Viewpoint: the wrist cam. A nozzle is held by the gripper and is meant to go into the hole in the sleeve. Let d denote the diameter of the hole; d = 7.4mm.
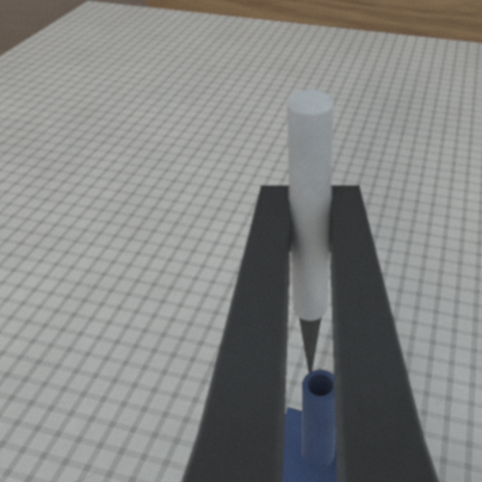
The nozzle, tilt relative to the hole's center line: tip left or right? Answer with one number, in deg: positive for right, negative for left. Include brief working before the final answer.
Tip at (310, 370)
50 mm back along its center line: (310, 241)
If it were straight, that would be at (311, 242)
The difference has a component of 1.7 px left
At about 4.34 px/mm, that's 1.7 / 4.34 = 0.4 mm
Its upper end leans asin(0.4 / 50) = 0° that way
Answer: 0
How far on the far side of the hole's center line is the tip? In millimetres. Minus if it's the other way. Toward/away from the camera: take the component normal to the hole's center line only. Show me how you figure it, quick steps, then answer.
Tip at (310, 370), hole at (320, 385)
Gap along the axis ≈ 2.1 mm
Pushed straight in, it lands at (310, 375)
Its miss has a component of 9.8 px away from the camera
Scale that way ≈ 2.99 px/mm
Offset = 9.8 / 2.99 = 3.3 mm
Answer: 3.3
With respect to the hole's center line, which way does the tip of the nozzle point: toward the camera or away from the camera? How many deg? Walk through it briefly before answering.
If it were straight, the nozzle would be seen about 35° from end-on
It's seen about 35° from end-on
Its upper end leans 35 - 35 = 0°
Answer: 0°
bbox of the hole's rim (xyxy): [307, 374, 333, 396]
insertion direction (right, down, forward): [-0.01, 0.76, 0.65]
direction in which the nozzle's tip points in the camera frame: [0.00, 0.76, 0.65]
